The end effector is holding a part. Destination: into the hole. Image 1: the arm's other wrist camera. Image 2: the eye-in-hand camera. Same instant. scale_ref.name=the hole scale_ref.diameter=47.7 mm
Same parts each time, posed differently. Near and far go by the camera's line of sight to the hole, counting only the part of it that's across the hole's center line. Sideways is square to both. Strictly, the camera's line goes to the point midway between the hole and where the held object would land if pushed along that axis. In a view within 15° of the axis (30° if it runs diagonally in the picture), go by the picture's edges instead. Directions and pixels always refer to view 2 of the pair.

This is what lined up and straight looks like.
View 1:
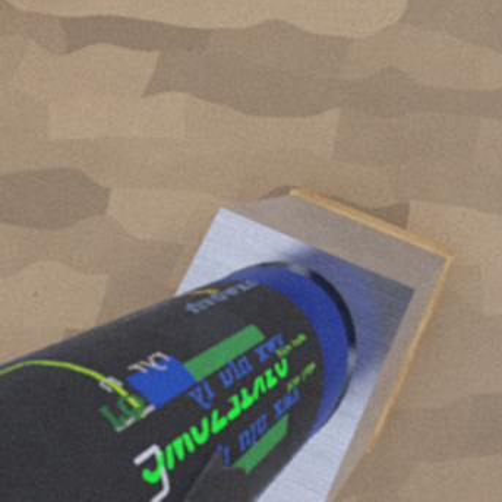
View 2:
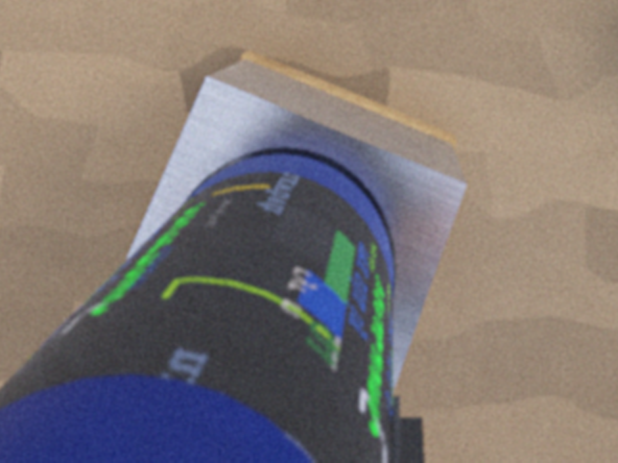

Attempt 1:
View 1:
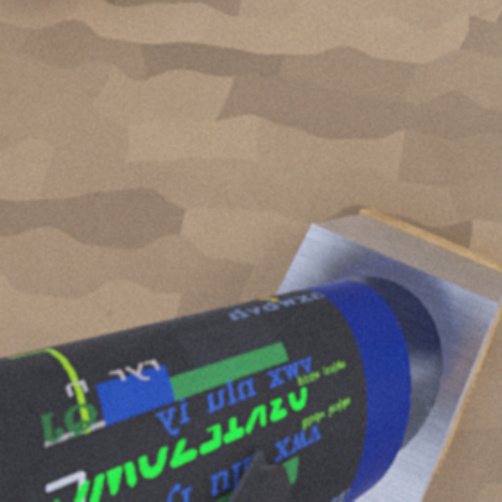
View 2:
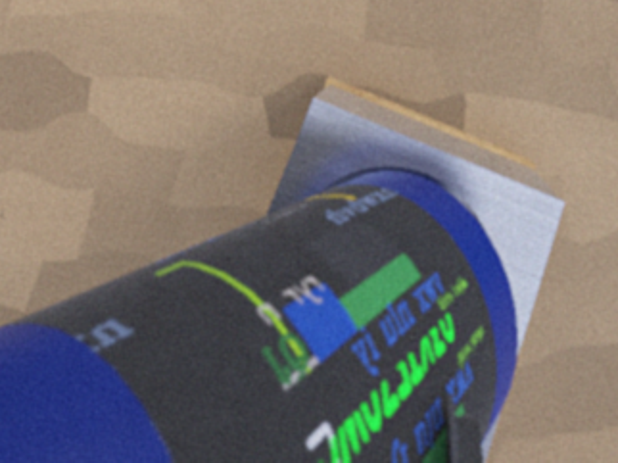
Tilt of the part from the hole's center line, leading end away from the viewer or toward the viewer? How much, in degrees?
0°
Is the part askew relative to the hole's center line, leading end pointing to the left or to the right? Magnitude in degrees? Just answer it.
28° right
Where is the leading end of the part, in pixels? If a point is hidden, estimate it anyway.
[402, 301]
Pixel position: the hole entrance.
[386, 289]

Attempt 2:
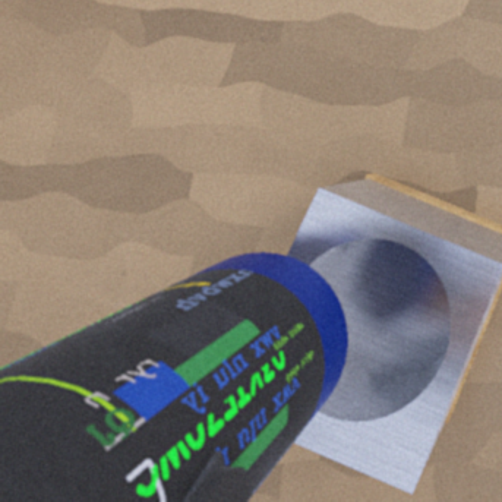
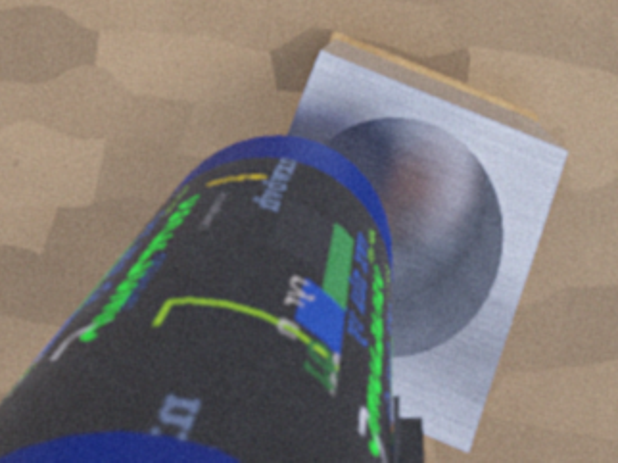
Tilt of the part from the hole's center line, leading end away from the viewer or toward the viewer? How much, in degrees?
6° toward
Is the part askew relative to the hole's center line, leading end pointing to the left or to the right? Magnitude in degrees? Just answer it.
2° left
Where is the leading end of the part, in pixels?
[275, 250]
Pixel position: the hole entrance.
[393, 233]
